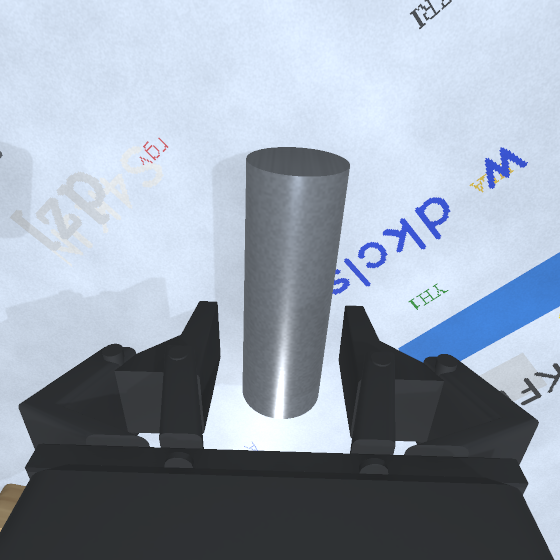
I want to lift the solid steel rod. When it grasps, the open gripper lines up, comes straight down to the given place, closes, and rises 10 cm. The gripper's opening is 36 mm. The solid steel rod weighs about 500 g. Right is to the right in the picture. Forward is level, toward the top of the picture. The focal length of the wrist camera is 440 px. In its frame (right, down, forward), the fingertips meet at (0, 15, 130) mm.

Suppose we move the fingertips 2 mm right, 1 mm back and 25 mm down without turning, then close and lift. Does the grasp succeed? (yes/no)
yes

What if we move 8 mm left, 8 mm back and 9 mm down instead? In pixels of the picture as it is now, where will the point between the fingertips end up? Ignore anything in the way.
(256, 334)

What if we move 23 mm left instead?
(202, 331)

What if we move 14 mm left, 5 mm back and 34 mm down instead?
(244, 286)

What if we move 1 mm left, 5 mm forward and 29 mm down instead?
(277, 269)

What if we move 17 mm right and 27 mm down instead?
(332, 285)
